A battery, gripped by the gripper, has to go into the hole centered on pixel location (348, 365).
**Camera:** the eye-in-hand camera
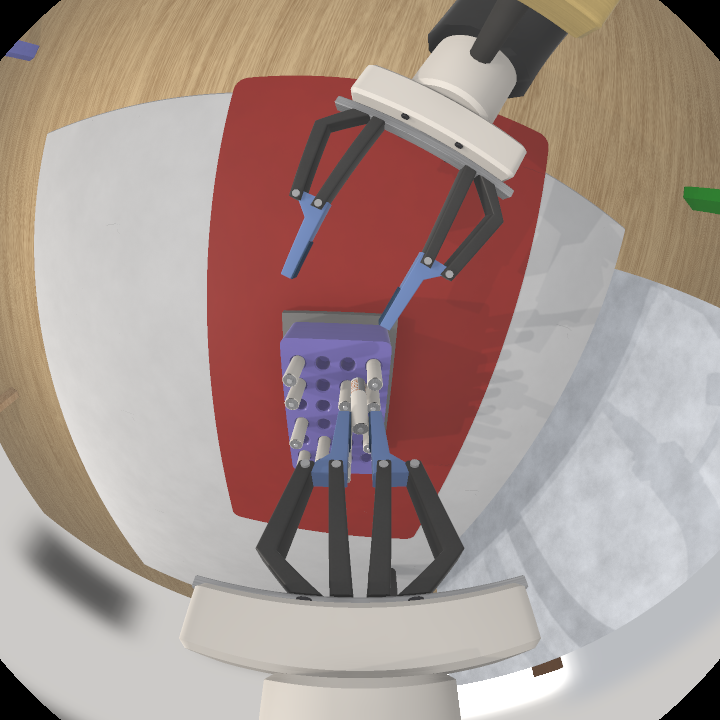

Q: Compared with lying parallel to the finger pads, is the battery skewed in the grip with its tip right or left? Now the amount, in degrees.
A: 2 degrees left
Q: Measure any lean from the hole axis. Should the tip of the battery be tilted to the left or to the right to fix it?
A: The tip should be tilted to the right.
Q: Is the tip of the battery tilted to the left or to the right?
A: The tip is tilted to the left.
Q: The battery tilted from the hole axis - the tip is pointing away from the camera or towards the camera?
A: towards
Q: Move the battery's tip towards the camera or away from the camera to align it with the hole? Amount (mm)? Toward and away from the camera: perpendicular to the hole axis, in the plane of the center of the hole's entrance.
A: 5.4 mm towards
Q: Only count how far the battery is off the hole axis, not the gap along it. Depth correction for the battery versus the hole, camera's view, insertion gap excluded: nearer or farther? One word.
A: nearer
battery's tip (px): (357, 383)
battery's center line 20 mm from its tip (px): (358, 402)
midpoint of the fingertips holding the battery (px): (360, 418)
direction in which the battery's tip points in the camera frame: [-0.04, -0.56, 0.83]
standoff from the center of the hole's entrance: 16.7 mm
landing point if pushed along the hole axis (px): (358, 372)
